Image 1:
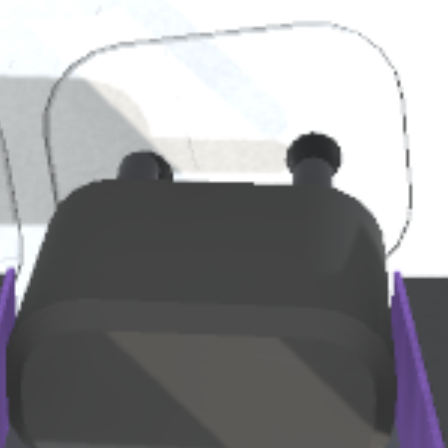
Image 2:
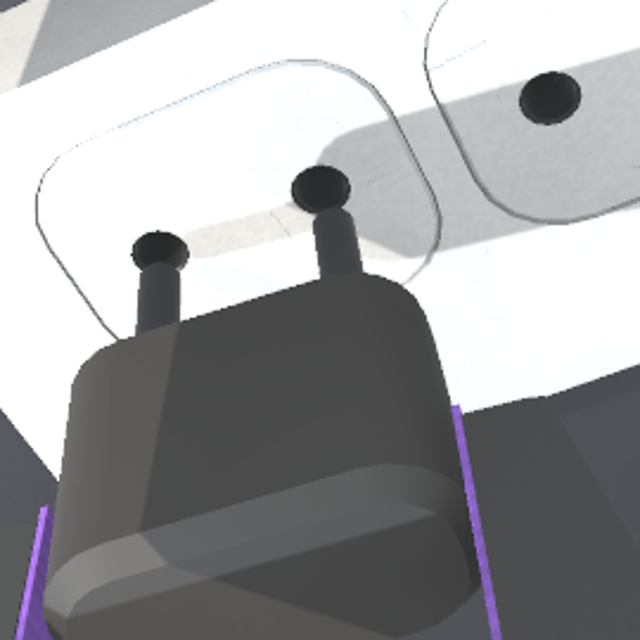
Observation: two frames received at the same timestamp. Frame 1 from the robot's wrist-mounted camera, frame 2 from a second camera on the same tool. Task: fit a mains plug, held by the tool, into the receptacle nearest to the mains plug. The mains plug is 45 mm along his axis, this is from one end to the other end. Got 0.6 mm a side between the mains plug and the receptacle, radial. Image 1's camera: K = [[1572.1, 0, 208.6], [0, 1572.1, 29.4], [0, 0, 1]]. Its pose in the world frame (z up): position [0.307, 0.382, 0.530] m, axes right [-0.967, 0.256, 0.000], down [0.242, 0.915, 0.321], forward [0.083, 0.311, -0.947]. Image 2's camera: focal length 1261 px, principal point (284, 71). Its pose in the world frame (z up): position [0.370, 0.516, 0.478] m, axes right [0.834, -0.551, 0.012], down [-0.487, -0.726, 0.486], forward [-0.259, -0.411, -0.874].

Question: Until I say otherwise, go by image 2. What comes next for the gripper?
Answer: Swing the mains plug's back end 3 degrees to the left and 3 degrees away from the viewer, pivoting on its tip. Turn it 7 degrees anticlockwise, as seen from its back end. Shift the mains plug 0.8 mm to the left and 0.9 mm toward the viewer. Then guide it straight in.
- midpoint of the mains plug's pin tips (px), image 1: (226, 170)
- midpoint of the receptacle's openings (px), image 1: (229, 167)
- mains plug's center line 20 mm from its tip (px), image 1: (215, 258)
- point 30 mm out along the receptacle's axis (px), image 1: (233, 297)
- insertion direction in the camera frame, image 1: [0.00, -0.32, 0.95]
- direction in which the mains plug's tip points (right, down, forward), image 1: [0.06, -0.35, 0.94]
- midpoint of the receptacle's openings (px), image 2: (239, 222)
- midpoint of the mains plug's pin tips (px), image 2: (245, 249)
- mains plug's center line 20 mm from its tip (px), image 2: (253, 377)
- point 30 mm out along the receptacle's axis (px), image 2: (232, 430)
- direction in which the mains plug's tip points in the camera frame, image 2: [-0.06, -0.44, 0.89]
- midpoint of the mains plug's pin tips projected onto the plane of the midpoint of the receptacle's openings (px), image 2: (246, 229)
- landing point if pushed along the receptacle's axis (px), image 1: (225, 158)
